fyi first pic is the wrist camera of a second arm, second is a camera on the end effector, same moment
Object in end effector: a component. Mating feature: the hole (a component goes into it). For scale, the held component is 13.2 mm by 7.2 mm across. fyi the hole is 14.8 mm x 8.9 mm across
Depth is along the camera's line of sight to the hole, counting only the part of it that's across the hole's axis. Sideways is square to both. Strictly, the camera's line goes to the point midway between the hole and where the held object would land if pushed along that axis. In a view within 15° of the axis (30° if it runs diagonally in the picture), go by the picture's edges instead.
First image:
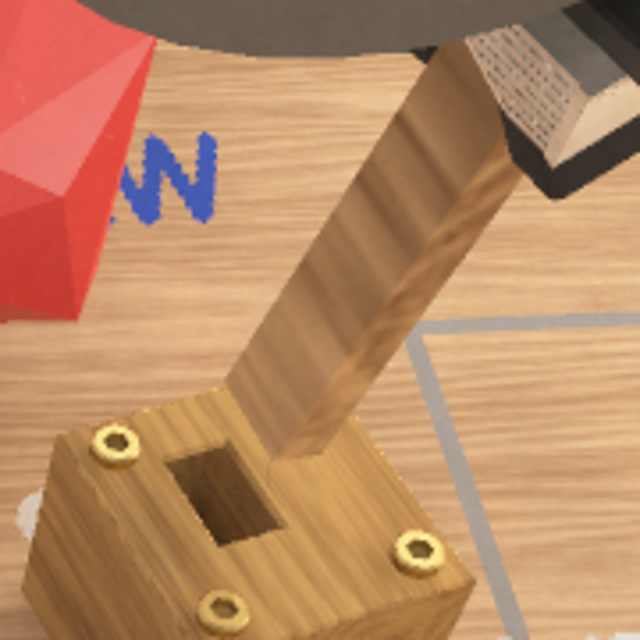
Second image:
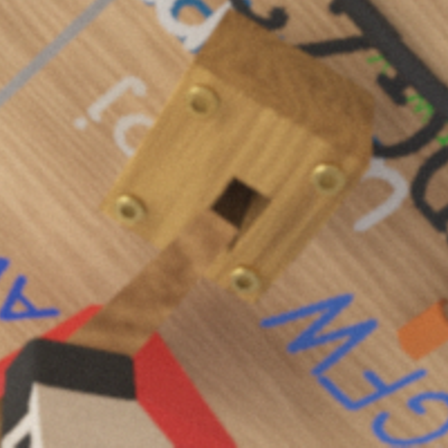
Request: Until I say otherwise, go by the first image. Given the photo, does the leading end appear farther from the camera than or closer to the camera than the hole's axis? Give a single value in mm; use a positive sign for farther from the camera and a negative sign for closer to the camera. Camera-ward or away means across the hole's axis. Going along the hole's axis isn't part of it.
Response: 1.9
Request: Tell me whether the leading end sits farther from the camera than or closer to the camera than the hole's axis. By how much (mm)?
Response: 1.9 mm farther
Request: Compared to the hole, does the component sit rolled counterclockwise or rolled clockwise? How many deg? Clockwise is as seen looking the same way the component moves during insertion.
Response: 0 degrees
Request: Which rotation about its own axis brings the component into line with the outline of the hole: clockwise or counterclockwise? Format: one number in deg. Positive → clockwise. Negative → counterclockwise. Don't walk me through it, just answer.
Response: 0
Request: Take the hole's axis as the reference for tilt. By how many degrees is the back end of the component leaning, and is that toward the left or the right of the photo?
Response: 11°, toward the right.
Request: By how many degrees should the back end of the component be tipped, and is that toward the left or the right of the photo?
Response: 11°, toward the left.
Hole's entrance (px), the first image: x=222, y=492
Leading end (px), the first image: x=272, y=417
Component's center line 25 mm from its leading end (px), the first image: x=366, y=279
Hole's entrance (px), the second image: x=232, y=216
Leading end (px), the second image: x=202, y=244
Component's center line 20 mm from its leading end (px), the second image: x=157, y=293
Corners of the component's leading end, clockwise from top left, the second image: x=205, y=206, x=238, y=230, x=198, y=281, x=167, y=257
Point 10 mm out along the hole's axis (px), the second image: x=221, y=245
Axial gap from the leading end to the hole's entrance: 13.5 mm
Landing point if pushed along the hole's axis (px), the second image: x=219, y=205
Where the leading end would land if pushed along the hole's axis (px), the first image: x=248, y=487
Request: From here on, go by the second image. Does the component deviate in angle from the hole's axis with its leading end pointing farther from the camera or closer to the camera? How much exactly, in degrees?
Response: 8 degrees farther
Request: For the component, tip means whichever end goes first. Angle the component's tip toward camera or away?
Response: toward
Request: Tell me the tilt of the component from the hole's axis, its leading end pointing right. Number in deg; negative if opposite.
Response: 9
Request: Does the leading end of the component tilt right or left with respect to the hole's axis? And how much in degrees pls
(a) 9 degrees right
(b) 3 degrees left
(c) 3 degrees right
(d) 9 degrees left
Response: a
